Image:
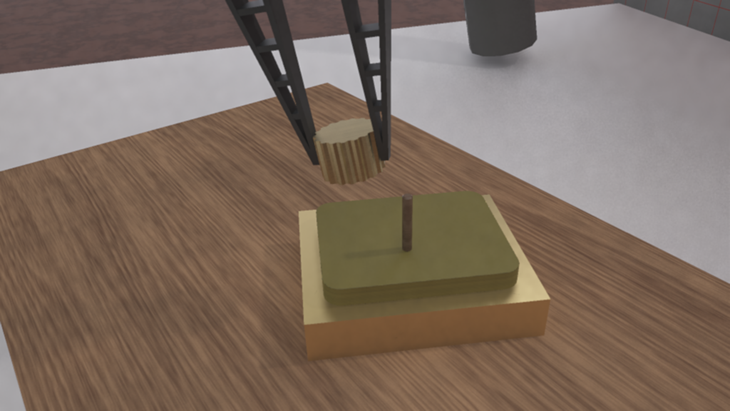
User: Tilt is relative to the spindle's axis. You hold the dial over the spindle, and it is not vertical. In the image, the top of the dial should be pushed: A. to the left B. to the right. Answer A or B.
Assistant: B

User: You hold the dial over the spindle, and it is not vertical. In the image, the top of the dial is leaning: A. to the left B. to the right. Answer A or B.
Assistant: A

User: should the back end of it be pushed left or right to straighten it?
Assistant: right

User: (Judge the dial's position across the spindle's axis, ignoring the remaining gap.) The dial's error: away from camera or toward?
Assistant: Away from the camera.

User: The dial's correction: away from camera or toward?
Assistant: Toward the camera.

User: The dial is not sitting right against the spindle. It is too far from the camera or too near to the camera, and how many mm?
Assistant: Too far from the camera, by 7 mm.

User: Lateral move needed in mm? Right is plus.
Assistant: 26 mm

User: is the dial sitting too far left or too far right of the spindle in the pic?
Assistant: too far left

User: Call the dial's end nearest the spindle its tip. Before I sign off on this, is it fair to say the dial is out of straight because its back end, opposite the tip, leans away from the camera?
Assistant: Yes

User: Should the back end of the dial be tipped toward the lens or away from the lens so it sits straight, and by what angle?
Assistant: Toward the lens, 4°

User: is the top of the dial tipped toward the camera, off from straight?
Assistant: no
